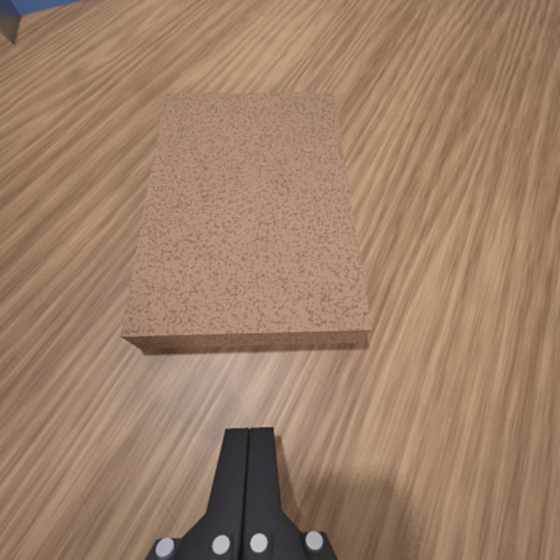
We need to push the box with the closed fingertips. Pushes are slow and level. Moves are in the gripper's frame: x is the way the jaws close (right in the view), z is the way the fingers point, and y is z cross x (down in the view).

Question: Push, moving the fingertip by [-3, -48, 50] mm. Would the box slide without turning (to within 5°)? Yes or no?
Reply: Yes

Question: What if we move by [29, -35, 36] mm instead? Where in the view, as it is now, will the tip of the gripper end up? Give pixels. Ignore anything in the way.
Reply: [312, 325]

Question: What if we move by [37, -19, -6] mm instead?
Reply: [346, 416]

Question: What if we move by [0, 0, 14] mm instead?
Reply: [252, 419]
